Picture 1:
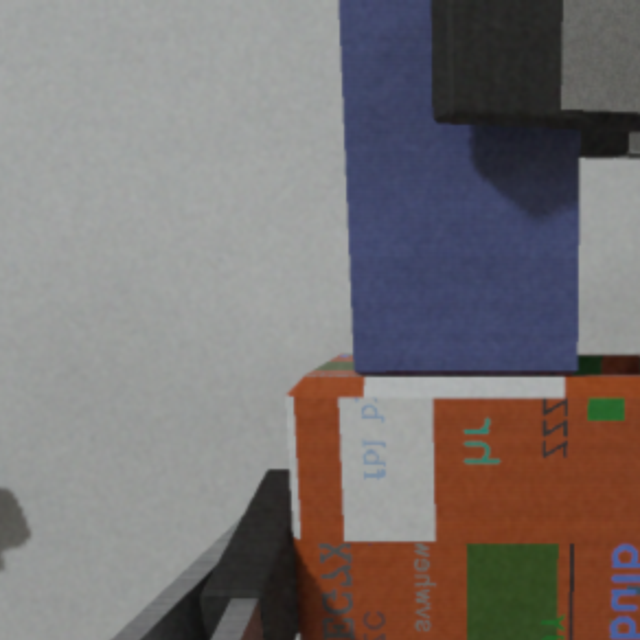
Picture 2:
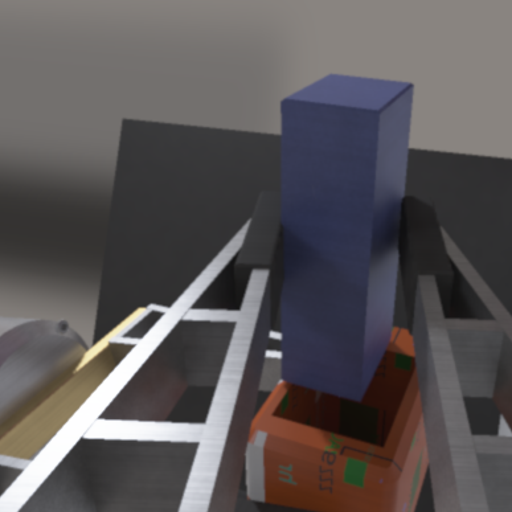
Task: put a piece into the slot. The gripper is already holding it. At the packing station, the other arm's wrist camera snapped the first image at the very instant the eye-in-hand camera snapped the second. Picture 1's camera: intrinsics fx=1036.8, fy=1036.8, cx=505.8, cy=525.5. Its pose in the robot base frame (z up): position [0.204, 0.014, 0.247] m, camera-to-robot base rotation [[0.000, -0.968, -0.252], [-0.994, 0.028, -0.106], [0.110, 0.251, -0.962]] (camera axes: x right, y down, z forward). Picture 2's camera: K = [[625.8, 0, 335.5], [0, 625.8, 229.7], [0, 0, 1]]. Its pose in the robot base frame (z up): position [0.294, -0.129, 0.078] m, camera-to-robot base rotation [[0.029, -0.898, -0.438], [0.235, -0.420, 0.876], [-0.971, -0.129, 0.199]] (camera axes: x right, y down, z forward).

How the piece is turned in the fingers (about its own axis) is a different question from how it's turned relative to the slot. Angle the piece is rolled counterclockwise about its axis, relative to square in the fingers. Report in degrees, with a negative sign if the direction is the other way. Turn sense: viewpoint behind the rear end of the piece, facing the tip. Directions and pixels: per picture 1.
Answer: -18
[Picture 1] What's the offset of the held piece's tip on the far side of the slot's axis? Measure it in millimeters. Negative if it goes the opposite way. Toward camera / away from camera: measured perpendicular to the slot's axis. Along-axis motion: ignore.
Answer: -5.8
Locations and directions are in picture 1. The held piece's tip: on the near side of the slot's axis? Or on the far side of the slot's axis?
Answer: near side
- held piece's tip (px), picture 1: (468, 366)
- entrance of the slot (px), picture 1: (527, 364)
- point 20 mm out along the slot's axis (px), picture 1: (528, 217)
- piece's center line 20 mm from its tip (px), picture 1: (466, 213)
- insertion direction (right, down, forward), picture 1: [0.00, 0.97, 0.25]
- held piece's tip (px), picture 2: (339, 359)
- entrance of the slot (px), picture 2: (350, 384)
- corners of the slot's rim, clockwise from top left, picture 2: (323, 334), (419, 357), (383, 448), (270, 415)
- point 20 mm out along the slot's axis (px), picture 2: (353, 318)
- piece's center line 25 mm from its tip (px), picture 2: (342, 279)
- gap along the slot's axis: 0.3 mm
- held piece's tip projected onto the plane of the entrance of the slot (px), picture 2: (339, 360)
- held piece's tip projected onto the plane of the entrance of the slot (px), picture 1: (468, 368)
